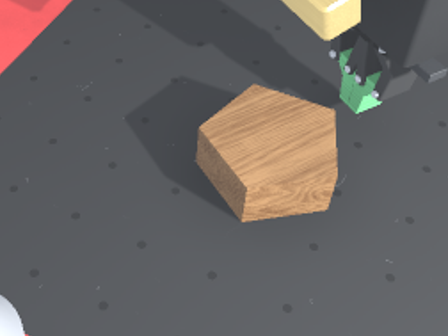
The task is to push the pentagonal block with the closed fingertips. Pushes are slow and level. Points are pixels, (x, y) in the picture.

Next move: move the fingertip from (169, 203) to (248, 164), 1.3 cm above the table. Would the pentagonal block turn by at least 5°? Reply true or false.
false

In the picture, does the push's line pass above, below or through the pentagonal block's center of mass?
Through it

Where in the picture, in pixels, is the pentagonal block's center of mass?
(270, 152)

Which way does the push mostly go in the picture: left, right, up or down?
right
